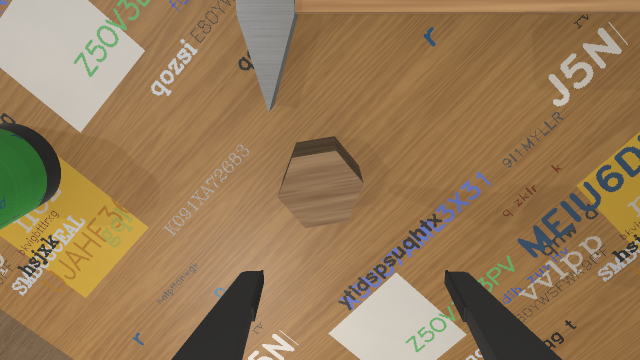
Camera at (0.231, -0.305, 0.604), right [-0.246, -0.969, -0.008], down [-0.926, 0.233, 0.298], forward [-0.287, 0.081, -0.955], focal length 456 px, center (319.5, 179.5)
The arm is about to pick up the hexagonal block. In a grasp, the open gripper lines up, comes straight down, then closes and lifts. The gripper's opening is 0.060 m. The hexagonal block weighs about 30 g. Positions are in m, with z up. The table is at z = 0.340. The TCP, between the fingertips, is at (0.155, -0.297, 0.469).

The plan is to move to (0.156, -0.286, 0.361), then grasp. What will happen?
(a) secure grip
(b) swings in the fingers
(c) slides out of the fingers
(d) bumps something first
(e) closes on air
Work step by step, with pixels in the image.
Open fingertips: (268, 181) and (375, 181)
Their height above the table: 0.021 m
Way in: clear.
The fingers overlap it by 0.016 m from their tips.
Width at the pads: 0.043 m
Once gripped, the pads press on it about 20° from head-on.
Weight: about 30 g
Center of mass: (320, 180), 0.000 m horizontally from the middle of where it's gripped
The pads can hold that.
Answer: a
